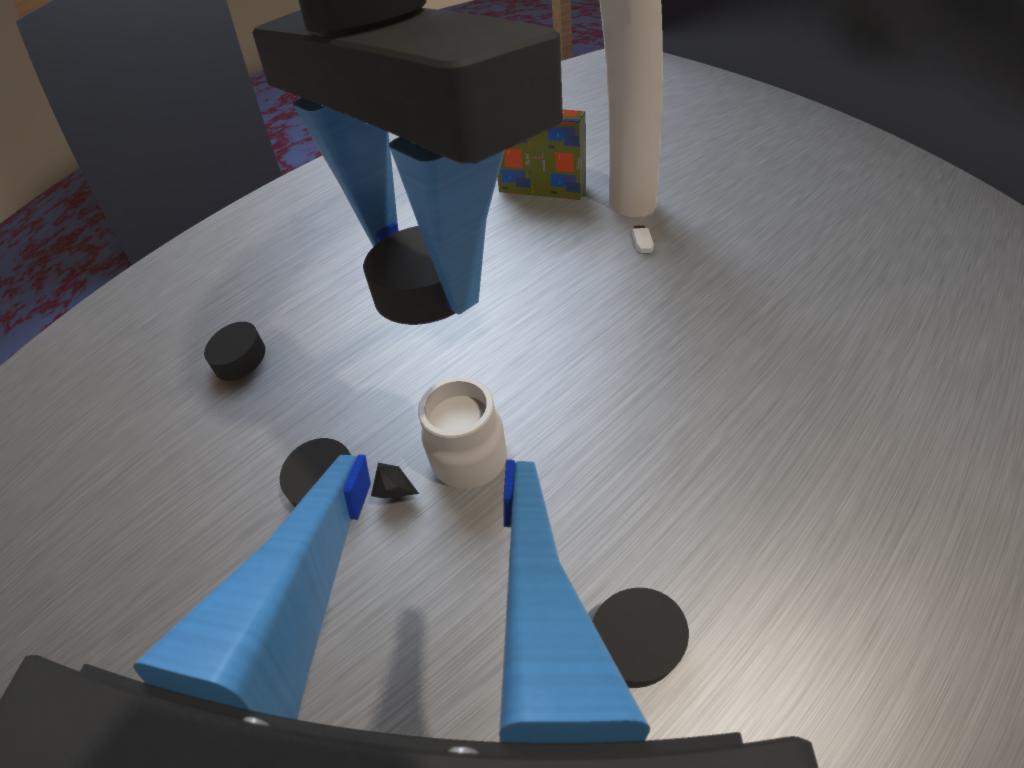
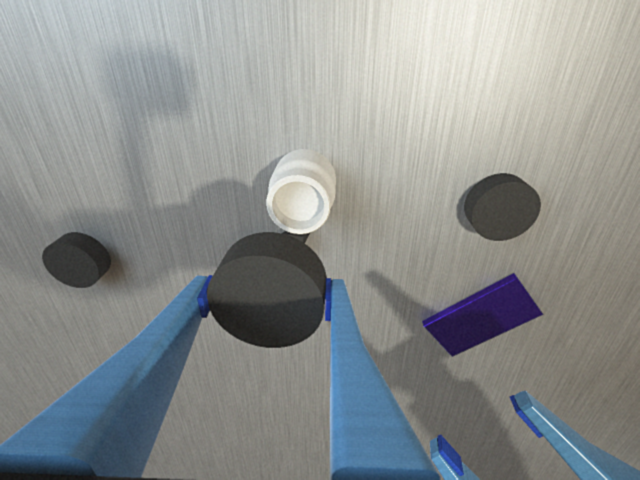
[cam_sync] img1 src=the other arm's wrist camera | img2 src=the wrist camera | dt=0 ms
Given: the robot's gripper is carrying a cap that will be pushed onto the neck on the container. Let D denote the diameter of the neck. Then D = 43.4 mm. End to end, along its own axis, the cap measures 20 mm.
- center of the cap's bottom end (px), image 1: [426, 289]
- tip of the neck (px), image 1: [455, 405]
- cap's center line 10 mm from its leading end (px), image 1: [422, 271]
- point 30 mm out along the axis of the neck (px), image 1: [446, 369]
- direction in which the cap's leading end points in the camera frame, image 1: [0.08, 0.65, 0.76]
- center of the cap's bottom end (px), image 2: [274, 278]
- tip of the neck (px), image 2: [298, 206]
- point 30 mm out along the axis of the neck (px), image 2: [292, 227]
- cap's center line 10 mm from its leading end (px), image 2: [269, 291]
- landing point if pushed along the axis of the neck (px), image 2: [294, 204]
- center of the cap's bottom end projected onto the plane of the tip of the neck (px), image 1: [454, 401]
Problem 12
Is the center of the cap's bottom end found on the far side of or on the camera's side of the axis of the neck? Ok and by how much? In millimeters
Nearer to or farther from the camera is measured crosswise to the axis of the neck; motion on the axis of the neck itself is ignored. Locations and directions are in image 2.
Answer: 1 mm to the camera's side
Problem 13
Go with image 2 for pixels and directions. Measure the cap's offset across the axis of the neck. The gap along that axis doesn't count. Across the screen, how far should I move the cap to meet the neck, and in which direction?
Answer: 3 mm to the right
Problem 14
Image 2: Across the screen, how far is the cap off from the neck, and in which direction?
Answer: 3 mm to the left
